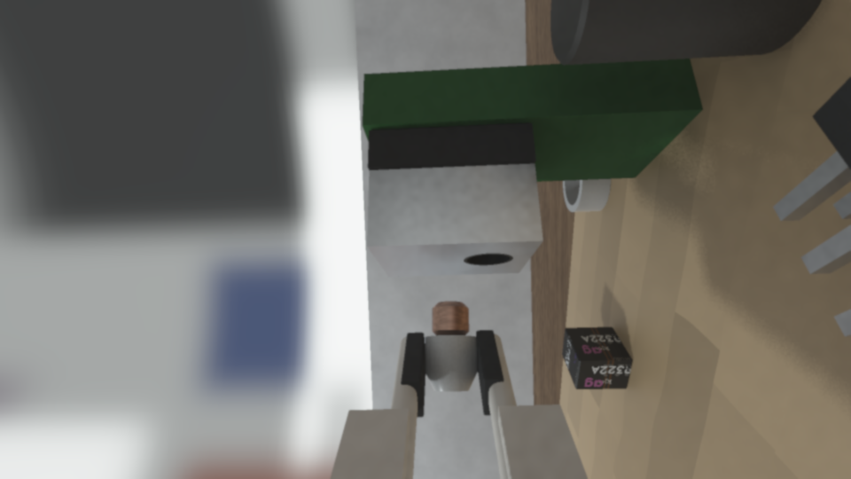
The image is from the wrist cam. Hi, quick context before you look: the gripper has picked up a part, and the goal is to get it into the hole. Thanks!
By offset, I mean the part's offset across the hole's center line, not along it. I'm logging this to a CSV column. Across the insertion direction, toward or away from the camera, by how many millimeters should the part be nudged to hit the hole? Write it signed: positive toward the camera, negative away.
23
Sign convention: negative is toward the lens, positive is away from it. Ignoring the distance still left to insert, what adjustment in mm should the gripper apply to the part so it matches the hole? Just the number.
-23
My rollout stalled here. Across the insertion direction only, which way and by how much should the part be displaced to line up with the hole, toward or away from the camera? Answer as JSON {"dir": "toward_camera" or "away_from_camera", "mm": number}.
{"dir": "toward_camera", "mm": 23}
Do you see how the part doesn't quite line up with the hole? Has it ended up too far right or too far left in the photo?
It's ended up too far left.
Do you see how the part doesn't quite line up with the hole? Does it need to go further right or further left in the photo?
It needs to go further right.
